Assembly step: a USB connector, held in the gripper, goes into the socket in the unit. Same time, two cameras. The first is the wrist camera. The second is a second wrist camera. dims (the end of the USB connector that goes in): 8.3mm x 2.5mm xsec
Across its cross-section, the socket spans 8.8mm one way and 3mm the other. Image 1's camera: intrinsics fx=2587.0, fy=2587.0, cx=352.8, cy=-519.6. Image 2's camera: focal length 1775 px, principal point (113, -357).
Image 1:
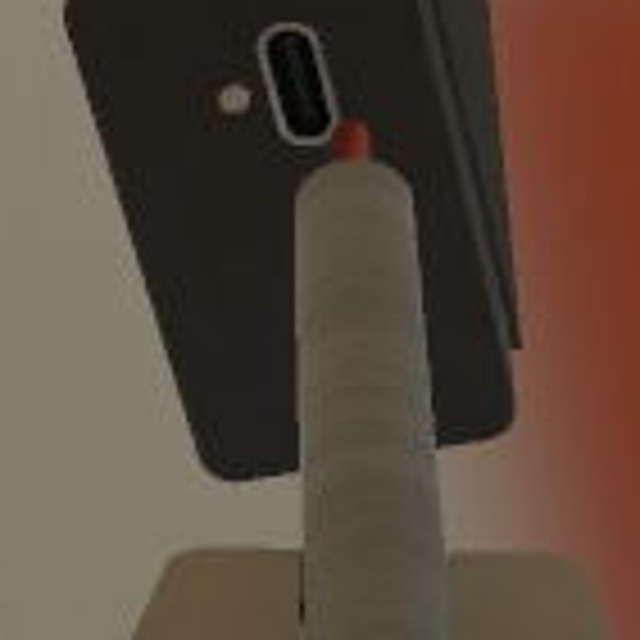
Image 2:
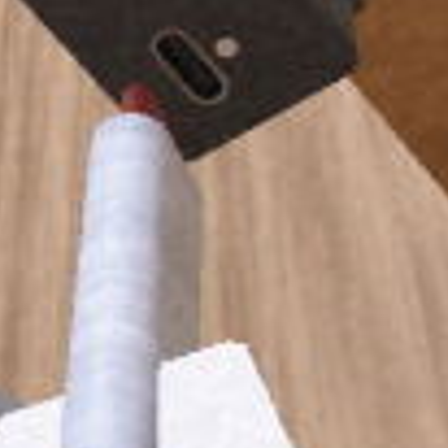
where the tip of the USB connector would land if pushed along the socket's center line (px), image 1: (348, 102)
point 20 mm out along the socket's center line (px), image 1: (294, 293)
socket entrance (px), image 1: (298, 84)
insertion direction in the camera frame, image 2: [0.04, -0.41, 0.91]
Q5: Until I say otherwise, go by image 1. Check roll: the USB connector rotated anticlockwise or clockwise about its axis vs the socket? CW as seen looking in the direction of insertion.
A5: clockwise
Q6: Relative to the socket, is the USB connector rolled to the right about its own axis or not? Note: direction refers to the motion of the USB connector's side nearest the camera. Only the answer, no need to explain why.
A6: yes
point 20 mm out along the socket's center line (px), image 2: (190, 214)
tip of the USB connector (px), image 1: (349, 172)
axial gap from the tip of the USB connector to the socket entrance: 7.2 mm
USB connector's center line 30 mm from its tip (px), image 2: (134, 377)
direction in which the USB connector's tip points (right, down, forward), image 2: [0.06, -0.43, 0.90]
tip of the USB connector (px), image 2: (150, 115)
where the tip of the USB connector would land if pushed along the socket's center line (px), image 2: (152, 66)
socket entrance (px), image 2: (189, 66)
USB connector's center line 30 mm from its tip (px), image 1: (370, 535)
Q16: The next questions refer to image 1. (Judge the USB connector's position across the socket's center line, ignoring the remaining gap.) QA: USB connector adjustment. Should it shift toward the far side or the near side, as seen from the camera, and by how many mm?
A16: Near side, 1.4 mm
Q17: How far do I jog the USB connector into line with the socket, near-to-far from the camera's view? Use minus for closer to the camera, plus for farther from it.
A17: -1.4 mm
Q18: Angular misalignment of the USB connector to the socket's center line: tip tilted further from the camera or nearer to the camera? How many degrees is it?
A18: 0°
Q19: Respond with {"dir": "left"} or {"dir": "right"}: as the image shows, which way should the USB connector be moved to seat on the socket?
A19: {"dir": "left"}
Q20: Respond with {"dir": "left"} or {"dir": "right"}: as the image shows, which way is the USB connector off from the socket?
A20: {"dir": "right"}
